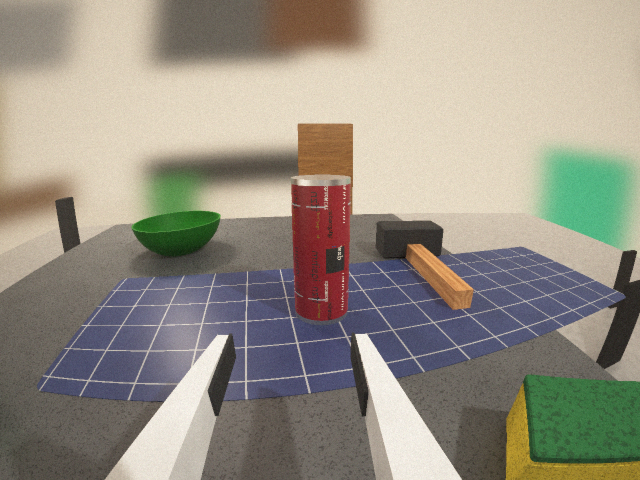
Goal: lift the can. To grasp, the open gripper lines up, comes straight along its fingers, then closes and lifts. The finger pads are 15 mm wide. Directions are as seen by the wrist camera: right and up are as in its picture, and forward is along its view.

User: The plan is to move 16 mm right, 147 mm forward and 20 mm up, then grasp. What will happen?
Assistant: It's held firmly, and lifts cleanly.

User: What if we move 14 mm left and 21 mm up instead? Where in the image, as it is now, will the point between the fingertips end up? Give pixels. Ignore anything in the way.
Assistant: (262, 304)

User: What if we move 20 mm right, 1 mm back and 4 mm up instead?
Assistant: (333, 338)

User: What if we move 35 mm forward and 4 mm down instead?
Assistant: (297, 332)

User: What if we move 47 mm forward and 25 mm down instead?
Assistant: (298, 358)
